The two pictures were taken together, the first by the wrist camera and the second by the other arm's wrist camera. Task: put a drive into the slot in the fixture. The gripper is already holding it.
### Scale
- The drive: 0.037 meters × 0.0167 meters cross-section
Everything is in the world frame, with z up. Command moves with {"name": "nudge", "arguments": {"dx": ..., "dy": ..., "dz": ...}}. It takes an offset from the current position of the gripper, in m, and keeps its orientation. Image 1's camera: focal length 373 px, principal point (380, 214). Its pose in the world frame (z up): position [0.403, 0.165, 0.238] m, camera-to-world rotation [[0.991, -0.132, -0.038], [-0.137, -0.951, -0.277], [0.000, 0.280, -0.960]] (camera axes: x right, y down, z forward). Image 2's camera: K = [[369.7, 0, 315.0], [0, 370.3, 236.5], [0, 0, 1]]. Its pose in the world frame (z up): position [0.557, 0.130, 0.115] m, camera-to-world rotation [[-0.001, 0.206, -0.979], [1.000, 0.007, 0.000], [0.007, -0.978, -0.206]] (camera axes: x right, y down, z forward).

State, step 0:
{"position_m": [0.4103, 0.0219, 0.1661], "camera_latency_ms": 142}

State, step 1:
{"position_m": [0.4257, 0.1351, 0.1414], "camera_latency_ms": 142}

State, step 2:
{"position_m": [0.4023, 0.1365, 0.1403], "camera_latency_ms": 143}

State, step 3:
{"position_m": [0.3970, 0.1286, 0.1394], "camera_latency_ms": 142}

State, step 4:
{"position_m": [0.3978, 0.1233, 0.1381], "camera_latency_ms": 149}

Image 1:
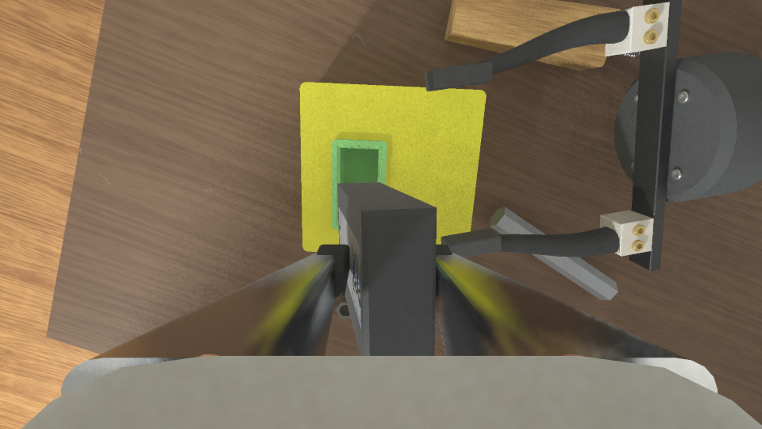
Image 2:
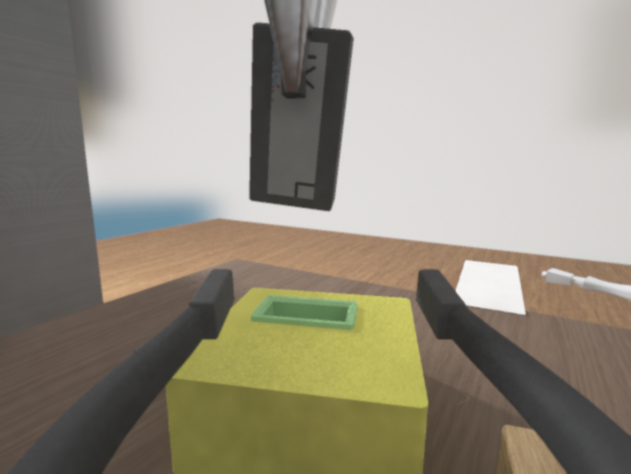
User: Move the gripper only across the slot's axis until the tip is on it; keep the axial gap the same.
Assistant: {"name": "nudge", "arguments": {"dx": -0.0025, "dy": 0.0061, "dz": 0.0000}}

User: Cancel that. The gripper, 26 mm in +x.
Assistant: {"name": "nudge", "arguments": {"dx": 0.0260, "dy": 0.0000, "dz": 0.0000}}
